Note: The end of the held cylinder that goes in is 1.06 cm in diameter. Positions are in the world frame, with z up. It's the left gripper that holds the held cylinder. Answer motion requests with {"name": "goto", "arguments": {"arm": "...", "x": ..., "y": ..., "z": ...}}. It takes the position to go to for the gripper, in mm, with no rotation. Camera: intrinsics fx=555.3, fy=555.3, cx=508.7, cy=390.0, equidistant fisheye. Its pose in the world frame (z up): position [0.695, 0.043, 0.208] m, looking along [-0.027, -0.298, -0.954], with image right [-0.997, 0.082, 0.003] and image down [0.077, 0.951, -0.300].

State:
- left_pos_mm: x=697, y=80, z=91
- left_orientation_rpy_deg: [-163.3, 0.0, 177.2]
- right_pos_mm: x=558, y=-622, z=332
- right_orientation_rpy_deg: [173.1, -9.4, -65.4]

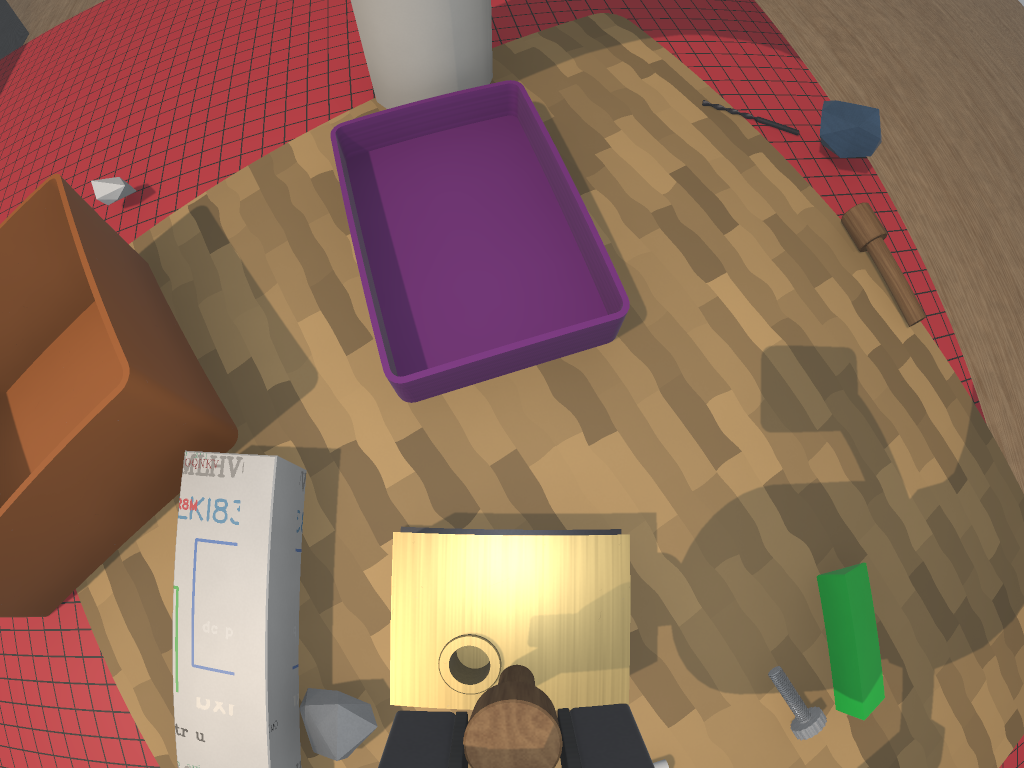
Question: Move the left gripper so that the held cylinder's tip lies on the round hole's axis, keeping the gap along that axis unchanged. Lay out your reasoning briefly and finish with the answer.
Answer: Now at x=697, y=80, z=91
Move by x=14, y=-5, z=0
x: 697 + 14 = 711
y: 80 - 5 = 75
z: 91 + 0 = 91
Final answer: {"name": "goto", "arguments": {"arm": "left", "x": 711, "y": 75, "z": 91}}
